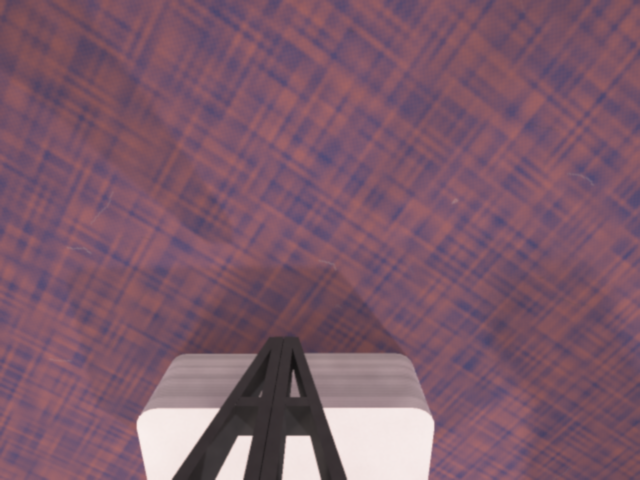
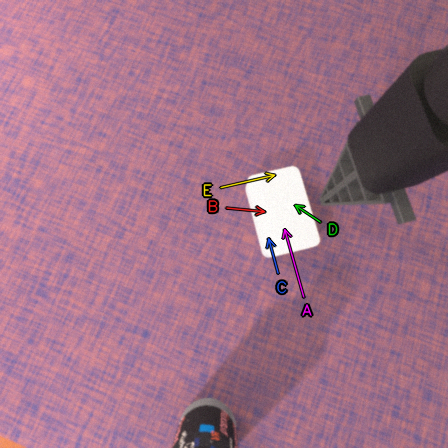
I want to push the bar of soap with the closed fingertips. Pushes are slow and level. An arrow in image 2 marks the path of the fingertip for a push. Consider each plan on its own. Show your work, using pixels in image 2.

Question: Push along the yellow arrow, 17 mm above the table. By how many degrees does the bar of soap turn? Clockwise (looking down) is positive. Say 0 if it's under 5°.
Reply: Center of mass: (280, 212)
Path: (220, 187) to (274, 175)
Looking along the push, its line passes 40 mm left of the center of mass.
Pushing on the left turns it clockwise.
Answer: 29

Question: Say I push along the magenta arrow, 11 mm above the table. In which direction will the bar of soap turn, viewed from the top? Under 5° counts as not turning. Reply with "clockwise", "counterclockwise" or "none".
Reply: Center of mass: (280, 212)
Path: (303, 297) to (284, 229)
The line of the push goes through the center of mass.
That leaves almost no lever to turn it.
Answer: none
